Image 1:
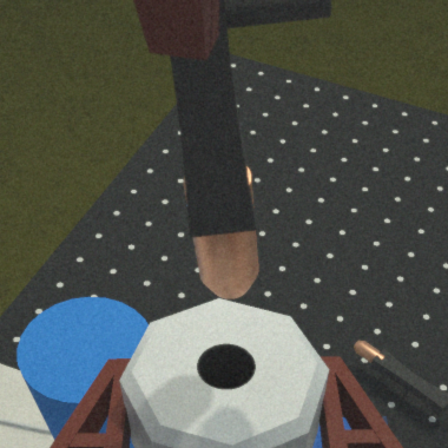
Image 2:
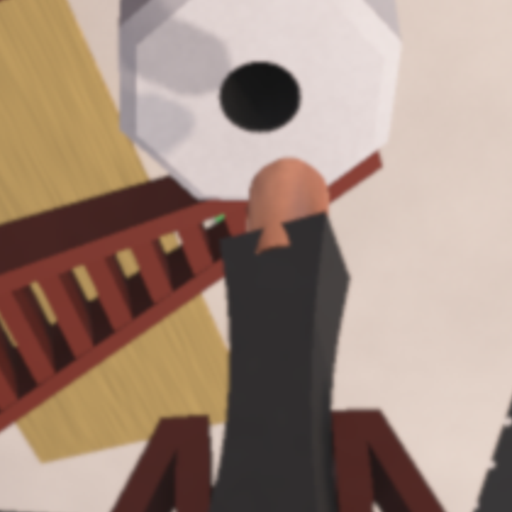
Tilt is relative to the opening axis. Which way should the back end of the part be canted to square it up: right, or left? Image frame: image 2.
It should be canted right.
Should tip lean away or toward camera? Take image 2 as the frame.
toward
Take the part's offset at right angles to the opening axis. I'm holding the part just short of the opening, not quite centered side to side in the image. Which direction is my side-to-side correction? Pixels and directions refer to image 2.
Leftward.
